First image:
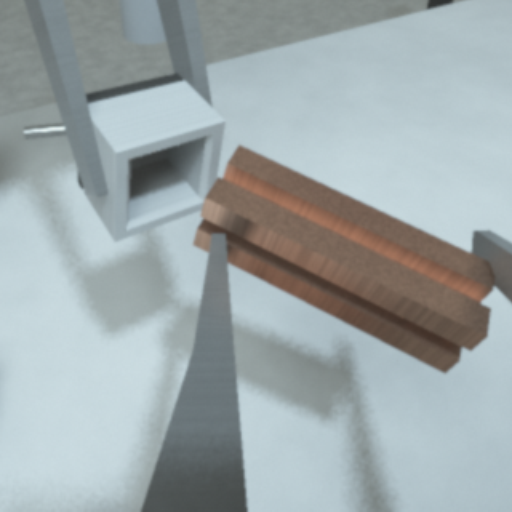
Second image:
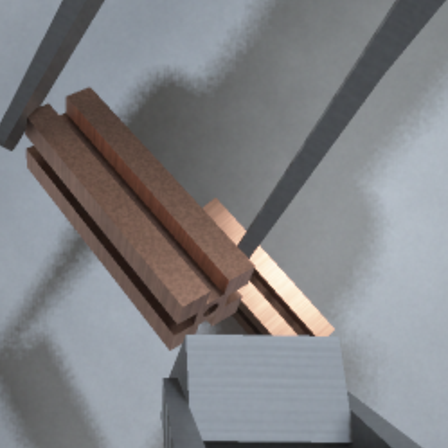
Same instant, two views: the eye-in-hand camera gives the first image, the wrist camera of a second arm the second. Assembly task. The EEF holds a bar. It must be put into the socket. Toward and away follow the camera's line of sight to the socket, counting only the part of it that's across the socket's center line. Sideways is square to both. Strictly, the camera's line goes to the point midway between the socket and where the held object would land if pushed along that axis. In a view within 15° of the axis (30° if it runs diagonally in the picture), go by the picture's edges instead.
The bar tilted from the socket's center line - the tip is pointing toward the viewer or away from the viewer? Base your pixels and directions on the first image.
toward
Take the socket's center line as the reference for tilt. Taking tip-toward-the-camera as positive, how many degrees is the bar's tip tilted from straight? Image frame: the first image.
26 degrees
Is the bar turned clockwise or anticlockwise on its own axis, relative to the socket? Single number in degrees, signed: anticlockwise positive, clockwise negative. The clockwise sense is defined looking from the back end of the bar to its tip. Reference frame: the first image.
+5
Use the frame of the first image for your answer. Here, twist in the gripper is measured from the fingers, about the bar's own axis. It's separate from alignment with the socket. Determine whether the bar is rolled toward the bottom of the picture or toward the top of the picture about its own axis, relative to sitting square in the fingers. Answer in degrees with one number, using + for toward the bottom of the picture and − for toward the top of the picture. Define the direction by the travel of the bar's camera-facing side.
-22
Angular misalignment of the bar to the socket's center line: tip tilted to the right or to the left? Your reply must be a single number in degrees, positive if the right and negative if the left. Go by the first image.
-24
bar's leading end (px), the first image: (215, 194)
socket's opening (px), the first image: (169, 182)
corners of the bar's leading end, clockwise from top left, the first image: (239, 144), (224, 192), (192, 244), (204, 197)
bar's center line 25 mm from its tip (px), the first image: (305, 238)
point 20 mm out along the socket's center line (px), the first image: (209, 233)
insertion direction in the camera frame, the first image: [-0.54, -0.55, 0.64]
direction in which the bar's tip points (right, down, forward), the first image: [-0.89, -0.41, 0.18]
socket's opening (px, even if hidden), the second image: (246, 358)
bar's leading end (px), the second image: (211, 309)
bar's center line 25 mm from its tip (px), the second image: (147, 234)
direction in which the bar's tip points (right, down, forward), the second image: [0.55, 0.71, -0.44]
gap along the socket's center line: 10.7 mm
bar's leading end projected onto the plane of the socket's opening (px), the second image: (214, 355)
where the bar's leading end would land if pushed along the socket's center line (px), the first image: (194, 169)
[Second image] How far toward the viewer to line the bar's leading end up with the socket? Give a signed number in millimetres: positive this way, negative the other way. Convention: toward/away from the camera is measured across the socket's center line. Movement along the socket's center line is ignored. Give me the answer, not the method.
-3.2
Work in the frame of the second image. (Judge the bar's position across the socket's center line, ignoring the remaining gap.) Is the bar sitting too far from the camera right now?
No
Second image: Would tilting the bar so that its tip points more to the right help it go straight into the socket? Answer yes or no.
no
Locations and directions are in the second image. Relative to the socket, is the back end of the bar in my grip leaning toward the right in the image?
No
